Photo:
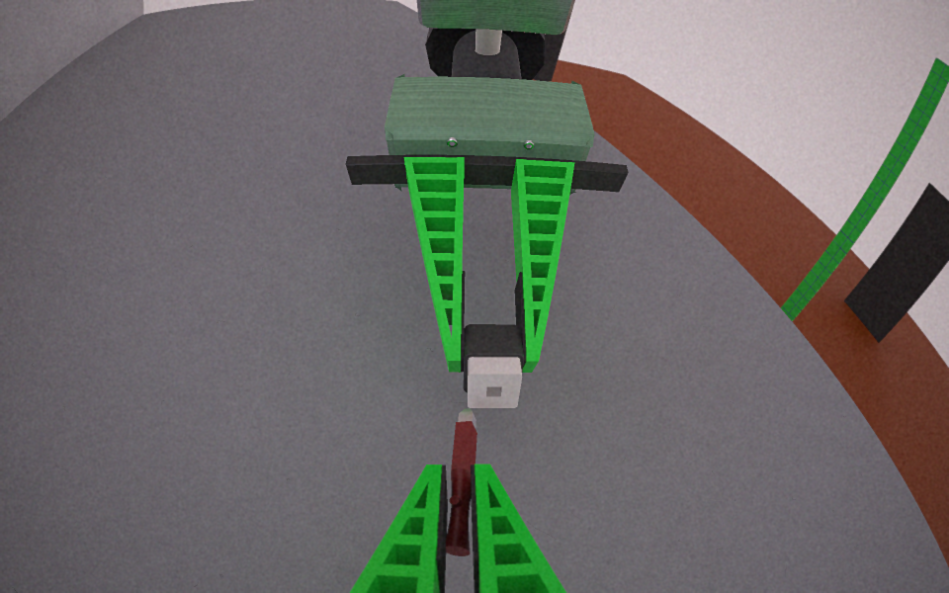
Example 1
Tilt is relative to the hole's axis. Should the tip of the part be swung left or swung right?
It should be swung left.
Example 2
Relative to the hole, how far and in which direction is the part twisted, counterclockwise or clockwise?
It's twisted 15.8° counterclockwise.
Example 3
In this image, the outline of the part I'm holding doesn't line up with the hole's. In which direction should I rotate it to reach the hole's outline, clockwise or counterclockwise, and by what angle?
Clockwise, 15.8°.
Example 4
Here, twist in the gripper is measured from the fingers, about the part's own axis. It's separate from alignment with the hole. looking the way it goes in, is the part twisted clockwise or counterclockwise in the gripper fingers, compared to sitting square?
counterclockwise
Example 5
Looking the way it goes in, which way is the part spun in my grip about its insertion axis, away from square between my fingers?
Counterclockwise
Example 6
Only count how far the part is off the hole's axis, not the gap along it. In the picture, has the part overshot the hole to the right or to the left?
It has overshot to the left.
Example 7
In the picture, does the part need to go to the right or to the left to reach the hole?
It needs to go to the right.
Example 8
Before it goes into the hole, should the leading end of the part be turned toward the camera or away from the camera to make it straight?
away
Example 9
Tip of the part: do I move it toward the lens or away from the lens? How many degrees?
Away from the lens, 3.8°
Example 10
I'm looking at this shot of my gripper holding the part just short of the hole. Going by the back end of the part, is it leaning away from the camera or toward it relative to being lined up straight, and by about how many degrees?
Away from the camera, 3.8°
